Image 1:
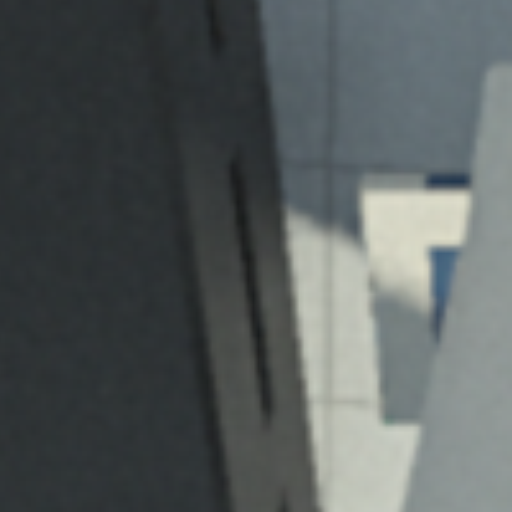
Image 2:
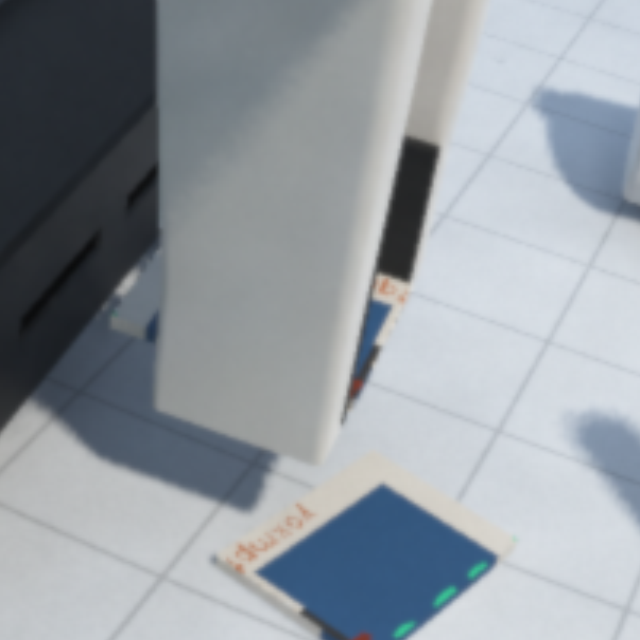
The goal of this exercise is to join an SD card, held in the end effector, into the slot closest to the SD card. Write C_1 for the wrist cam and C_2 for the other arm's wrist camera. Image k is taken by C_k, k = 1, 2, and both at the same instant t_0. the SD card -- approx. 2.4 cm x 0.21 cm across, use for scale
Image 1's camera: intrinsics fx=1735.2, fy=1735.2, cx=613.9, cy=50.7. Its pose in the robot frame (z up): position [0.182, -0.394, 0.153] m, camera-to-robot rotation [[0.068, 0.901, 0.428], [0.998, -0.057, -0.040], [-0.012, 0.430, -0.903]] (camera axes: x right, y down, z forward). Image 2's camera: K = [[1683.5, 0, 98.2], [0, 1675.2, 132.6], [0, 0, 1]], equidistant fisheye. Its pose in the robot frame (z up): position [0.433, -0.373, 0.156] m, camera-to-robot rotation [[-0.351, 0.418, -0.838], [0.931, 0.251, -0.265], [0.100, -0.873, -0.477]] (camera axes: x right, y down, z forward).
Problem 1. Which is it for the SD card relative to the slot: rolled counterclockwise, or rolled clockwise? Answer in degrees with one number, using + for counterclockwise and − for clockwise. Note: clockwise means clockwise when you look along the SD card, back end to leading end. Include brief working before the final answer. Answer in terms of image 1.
Across its leading end, its midline runs from [361, 183] to [383, 416]
Matched to the slot, that would run from [363, 173] to [381, 428]
So it's rolled about 7° counterclockwise
Answer: +7
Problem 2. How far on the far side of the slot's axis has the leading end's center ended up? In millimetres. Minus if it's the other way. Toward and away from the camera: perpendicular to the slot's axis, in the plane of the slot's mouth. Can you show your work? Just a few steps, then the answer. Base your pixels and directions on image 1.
Image 1: leading end at [373, 305], slot at [253, 293]
Image 2: leading end at [148, 266], slot at [62, 282]
Let g be the gap along the axis, d the offset away from image 1's camera, and s the offset downward in image 1
s ≈ 1.1 mm
In image 1 it looks 9.3 mm out along the axis: 0.97 g + 0.22 d = 9.3
In image 2 it looks -5.3 mm across the axis (down is positive): 1.0 d + 0.04 s = -5.3
Solving: g = 10.8 mm, d = -5.3 mm
Answer: -5.3
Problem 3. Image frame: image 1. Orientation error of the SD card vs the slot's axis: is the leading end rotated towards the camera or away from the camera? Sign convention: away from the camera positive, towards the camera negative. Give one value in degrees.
-1
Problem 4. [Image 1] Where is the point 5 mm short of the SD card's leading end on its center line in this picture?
[436, 305]
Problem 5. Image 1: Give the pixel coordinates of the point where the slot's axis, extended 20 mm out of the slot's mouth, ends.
[495, 289]
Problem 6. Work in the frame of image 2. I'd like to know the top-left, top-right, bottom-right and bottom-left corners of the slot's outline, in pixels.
[101, 228], [99, 248], [20, 339], [22, 319]
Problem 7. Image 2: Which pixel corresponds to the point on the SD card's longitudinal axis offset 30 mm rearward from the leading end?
[368, 341]
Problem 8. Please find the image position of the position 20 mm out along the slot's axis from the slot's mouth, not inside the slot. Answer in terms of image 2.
[204, 327]
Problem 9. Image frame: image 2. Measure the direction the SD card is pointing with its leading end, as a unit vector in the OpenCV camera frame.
[-0.90, -0.29, 0.32]
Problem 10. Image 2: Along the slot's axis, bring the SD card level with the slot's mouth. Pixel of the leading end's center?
[72, 242]
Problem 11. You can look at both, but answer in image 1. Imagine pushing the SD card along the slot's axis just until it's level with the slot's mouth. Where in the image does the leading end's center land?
[237, 307]
